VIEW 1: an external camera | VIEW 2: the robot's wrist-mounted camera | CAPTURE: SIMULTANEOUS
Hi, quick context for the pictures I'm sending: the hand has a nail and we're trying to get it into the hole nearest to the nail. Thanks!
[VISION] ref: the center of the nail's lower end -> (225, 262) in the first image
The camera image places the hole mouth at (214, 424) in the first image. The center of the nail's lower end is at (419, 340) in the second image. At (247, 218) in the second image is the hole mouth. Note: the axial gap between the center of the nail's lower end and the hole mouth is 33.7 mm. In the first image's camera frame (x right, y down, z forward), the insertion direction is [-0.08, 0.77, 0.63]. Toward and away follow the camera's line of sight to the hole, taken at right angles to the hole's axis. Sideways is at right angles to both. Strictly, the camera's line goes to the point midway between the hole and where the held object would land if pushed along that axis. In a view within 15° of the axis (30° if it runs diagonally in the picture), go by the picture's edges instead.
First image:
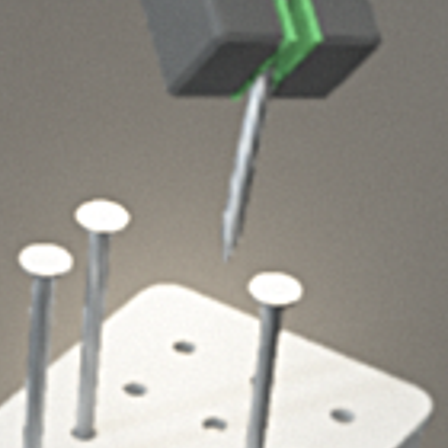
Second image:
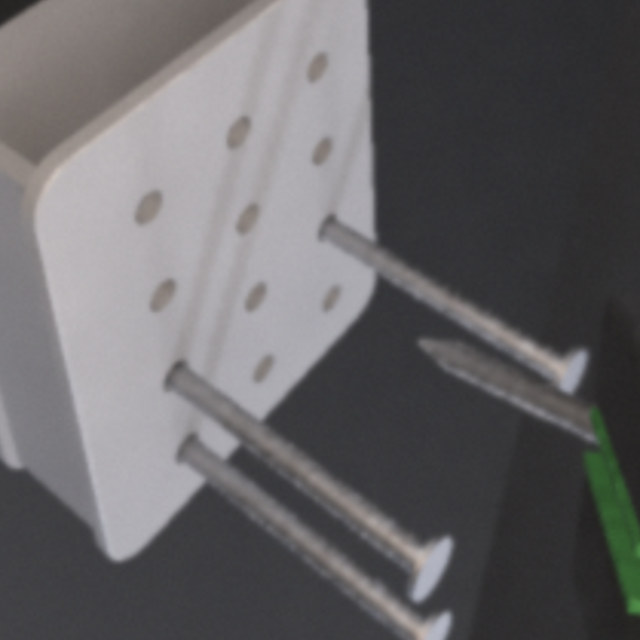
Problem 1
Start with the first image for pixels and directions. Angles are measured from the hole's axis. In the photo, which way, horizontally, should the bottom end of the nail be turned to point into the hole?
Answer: Right

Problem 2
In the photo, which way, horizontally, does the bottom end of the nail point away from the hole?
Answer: Left

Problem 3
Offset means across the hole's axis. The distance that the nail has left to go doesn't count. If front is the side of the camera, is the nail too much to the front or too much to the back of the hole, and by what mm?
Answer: Too much to the back, 2 mm.

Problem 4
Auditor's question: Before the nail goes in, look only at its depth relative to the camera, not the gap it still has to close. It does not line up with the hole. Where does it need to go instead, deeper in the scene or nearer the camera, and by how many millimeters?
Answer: Nearer the camera, 2 mm

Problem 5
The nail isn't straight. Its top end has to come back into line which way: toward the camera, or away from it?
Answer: toward
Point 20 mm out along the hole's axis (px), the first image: (225, 334)
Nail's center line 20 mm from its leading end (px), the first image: (247, 155)
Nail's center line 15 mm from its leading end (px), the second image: (510, 383)
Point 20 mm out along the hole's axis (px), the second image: (352, 284)
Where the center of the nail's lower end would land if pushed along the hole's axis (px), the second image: (235, 222)
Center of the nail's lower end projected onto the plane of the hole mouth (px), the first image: (207, 415)

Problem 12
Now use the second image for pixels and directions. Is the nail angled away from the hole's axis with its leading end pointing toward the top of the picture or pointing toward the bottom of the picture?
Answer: Down

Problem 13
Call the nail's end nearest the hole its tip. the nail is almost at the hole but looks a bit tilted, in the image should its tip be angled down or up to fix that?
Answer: its tip should be angled up.

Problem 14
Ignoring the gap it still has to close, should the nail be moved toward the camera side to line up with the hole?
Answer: No
